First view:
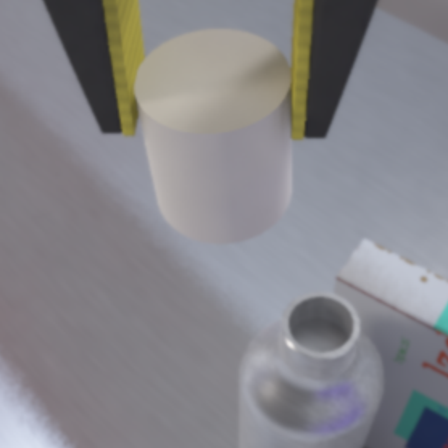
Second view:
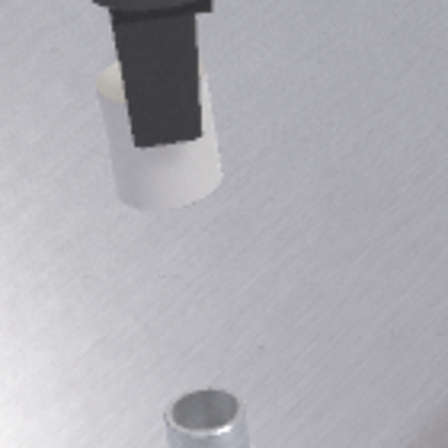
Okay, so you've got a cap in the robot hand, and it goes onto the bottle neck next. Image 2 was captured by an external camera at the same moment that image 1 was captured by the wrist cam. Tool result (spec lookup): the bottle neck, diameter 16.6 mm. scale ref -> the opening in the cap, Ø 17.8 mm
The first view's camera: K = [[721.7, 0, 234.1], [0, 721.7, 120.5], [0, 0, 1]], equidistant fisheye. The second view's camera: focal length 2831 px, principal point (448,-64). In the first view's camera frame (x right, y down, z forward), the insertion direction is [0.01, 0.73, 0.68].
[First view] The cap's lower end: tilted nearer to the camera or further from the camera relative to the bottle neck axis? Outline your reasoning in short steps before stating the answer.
Lower end at (224,190)
20 mm back along its center line: (214,99)
If it were straight, that would be at (221,95)
The difference has a component of 3.4 px nearer to the camera
At about 4.75 px/mm, that's 3.4 / 4.75 = 0.7 mm
Its back end leans asin(0.7 / 20) = 2° that way, so its lower end points further from the camera
=> Further
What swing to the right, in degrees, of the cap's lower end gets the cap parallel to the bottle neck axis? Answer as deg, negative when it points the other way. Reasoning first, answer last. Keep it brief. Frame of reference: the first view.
Lower end at (224,190)
20 mm back along its center line: (214,99)
If it were straight, that would be at (221,95)
The difference has a component of 6.6 px to the left
At about 7.09 px/mm, that's 6.6 / 7.09 = 0.9 mm
Its back end leans asin(0.9 / 20) = 3° that way, so its lower end points to the right
=> -3
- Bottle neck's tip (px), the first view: (321,323)
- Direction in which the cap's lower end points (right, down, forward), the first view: [0.06, 0.71, 0.70]
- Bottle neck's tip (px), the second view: (204,409)
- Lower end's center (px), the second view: (168,183)
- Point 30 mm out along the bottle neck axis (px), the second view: (189,285)
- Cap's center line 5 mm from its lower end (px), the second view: (164,161)
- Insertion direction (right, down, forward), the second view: [0.06, 0.89, 0.45]
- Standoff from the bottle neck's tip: 42.0 mm
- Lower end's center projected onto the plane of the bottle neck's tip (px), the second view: (190,356)
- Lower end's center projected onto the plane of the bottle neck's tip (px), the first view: (228,325)
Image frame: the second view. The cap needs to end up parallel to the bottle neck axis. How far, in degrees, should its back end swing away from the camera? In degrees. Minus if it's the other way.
-3
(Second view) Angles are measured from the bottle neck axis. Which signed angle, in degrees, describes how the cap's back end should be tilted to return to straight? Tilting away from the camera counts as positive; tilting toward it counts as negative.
-3°
